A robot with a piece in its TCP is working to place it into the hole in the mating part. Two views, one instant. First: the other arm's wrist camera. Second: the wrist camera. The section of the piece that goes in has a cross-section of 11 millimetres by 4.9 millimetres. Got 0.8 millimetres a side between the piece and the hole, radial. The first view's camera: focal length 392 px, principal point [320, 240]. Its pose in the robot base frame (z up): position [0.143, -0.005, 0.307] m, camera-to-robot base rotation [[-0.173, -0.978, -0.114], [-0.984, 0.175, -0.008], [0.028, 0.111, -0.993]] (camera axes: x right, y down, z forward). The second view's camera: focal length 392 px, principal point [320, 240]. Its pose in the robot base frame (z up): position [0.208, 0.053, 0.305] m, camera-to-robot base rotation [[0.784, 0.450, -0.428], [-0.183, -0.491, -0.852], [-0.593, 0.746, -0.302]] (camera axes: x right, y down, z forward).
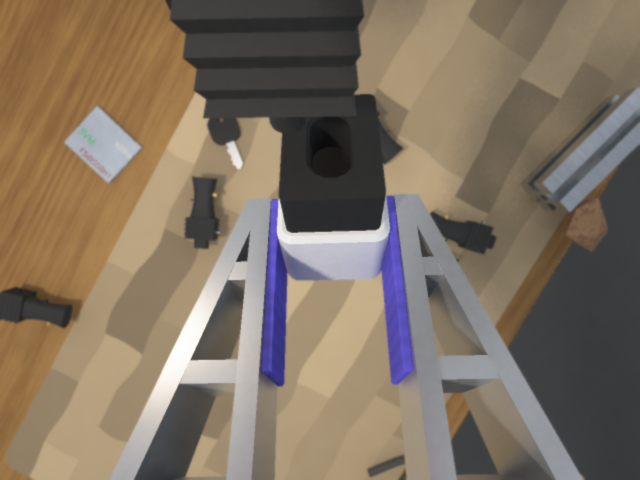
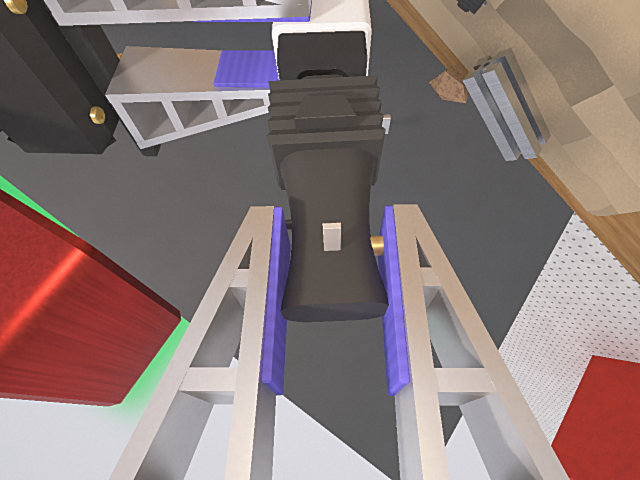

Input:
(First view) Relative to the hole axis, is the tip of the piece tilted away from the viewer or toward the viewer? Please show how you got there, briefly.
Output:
If it were straight, the piece would be seen about 50° from end-on
It's seen about 51° from end-on
Its rear end leans 51 - 50 = 1° away from the viewer, so its tip points toward the viewer
Final answer: Toward
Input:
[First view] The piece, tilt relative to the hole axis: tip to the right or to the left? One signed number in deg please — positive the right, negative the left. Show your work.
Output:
Tip at [289, 106]
10 mm back along its center line: [281, 34]
If it were straight, that would be at [279, 36]
The difference has a component of 2.8 px to the right
At about 8.75 px/mm, that's 2.8 / 8.75 = 0.3 mm
Its rear end leans asin(0.3 / 10) = 2° that way, so its tip points to the left
Final answer: -2
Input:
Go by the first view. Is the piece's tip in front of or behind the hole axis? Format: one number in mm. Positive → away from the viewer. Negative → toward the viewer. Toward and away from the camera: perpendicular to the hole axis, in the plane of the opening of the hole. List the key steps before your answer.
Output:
The first view: tip at [289, 106], hole at [330, 142]
The second view: tip at [322, 83], hole at [322, 82]
Let g be the gap along the axis, d the offset away from the first view's camera, and s the offset to the right in the first view
s ≈ -5.5 mm
In the first view it looks 5.0 mm out along the axis: 0.7 g + 0.71 d + 0.05 s = 5.0
In the second view it looks 0.0 mm across the axis (right is positive): 1.0 d + 0.09 s = 0.0
Solving: g = 7.0 mm, d = 0.5 mm
Final answer: 0.5
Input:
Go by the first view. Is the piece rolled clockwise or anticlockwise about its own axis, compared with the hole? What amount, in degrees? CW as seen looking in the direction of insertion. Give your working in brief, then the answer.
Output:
Across its tip, its midline runs from [272, 107] to [305, 106]
Matched to the hole, that would run from [272, 107] to [305, 106]
So it's rolled about 0°
Final answer: 0°
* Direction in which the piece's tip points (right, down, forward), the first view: [0.01, 0.53, 0.85]
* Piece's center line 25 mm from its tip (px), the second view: [327, 175]
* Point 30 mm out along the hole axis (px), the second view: [323, 181]
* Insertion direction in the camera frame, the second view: [0.00, -0.89, 0.47]
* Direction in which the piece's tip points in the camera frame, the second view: [-0.04, -0.90, 0.44]
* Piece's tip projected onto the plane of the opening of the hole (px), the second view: [322, 62]
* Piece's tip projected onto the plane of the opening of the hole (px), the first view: [294, 143]
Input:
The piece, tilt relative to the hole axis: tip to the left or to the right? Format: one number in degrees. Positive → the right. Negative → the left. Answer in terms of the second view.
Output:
-2
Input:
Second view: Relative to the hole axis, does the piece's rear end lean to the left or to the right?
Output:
Right
